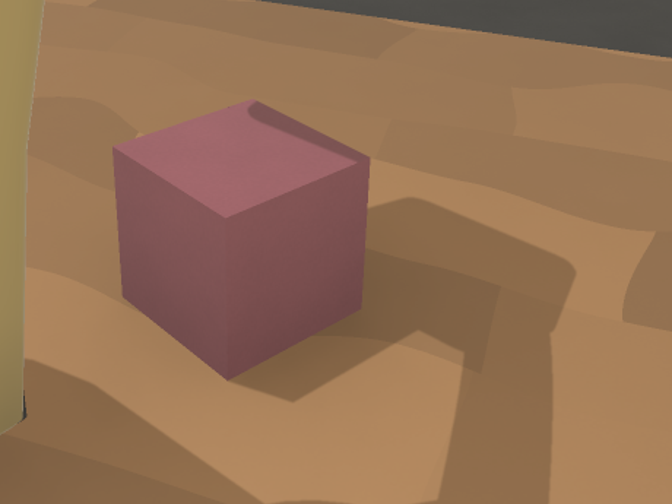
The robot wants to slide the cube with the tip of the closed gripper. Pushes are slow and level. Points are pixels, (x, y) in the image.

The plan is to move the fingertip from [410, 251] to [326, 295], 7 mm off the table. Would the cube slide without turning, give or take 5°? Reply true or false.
false

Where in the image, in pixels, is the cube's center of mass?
[240, 230]
